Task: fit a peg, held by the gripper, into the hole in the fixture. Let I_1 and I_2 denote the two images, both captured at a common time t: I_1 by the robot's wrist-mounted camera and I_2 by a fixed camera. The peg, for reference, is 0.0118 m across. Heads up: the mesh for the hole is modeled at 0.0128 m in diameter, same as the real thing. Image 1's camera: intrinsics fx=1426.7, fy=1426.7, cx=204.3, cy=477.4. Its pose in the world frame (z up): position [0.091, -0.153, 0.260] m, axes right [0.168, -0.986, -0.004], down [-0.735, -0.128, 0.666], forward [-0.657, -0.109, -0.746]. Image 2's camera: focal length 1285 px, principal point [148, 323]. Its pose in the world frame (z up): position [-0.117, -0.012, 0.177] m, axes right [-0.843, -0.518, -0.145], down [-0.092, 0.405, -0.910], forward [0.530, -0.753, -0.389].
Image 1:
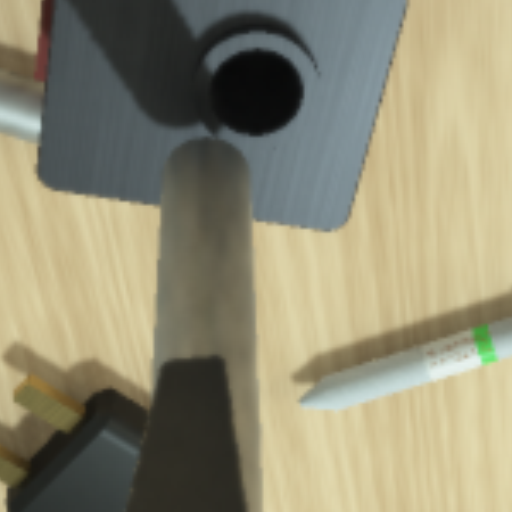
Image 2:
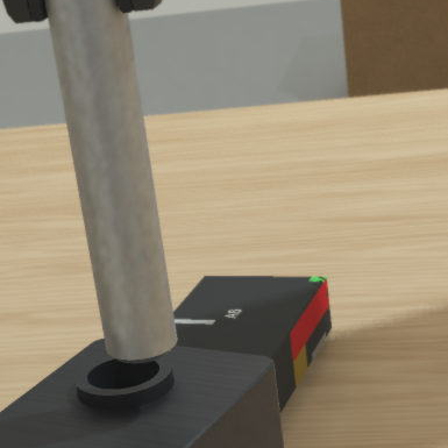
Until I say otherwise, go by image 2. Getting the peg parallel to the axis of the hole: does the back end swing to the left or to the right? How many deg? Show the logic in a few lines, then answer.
Leading end at [142, 350]
50 mm back along its center line: [93, 48]
If it were straight, that would be at [93, 48]
The difference has a component of 0.0 px to the left
At about 6.71 px/mm, that's 0.0 / 6.71 = 0.0 mm
Its back end leans asin(0.0 / 50) = 0° that way
=> 0°
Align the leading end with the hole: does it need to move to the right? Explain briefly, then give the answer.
Leading end at [142, 350], hole at [123, 372]
Gap along the axis ≈ 7.7 mm
Pushed straight in, it lands at [149, 392]
Its miss has a component of 22.8 px to the right
Scale that way ≈ 5.89 px/mm
Offset = 22.8 / 5.89 = 3.9 mm
=> no
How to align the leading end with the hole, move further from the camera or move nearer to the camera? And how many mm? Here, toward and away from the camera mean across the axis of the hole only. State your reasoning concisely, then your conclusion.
Image 2: leading end at [142, 350], hole at [123, 372]
Image 1: leading end at [206, 172], hole at [256, 93]
Let g be the gap along the axis, d the offset away from image 2's camera, and s the offset to the right in image 2
s ≈ 3.9 mm
In image 2 it looks 3.0 mm out along the axis: 0.91 g + 0.42 d = 3.0
In image 1 it looks -7.2 mm across the axis (right is positive): 0.92 d + 0.38 s = -7.2
Solving: g = 7.7 mm, d = -9.4 mm
=> further, 9.4 mm
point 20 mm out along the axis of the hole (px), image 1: [259, 168]
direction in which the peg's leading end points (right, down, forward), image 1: [0.00, -0.67, 0.75]
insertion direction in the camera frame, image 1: [0.00, -0.67, 0.75]
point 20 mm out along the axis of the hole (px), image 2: [104, 265]
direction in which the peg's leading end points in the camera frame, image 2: [0.15, 0.91, 0.39]
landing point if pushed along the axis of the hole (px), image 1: [206, 144]
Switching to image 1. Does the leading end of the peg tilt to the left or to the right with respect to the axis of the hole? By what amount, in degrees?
0°
